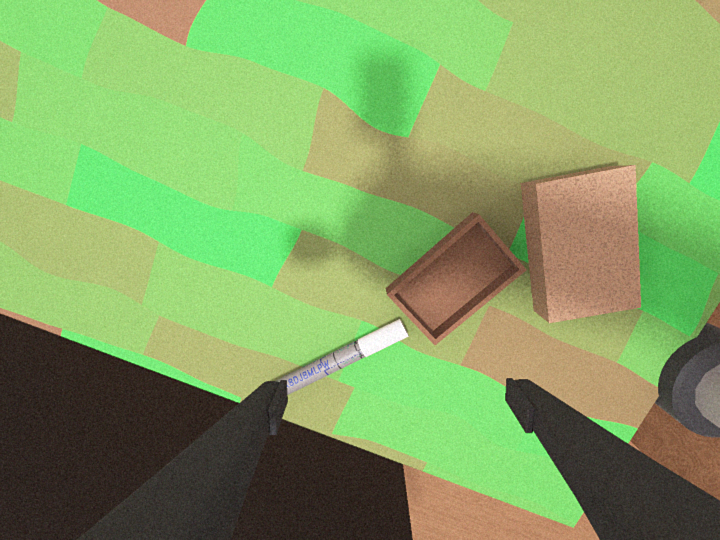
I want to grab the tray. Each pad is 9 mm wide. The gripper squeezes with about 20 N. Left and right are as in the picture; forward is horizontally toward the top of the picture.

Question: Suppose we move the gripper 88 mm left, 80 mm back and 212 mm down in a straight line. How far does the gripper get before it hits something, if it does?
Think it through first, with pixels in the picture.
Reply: Path of the gripper's tip: [395, 389] to [281, 349]
Height above the table: 198 mm to -14 mm
After 210 mm, a finger hits the marker at [342, 355].
Answer: About 210 mm
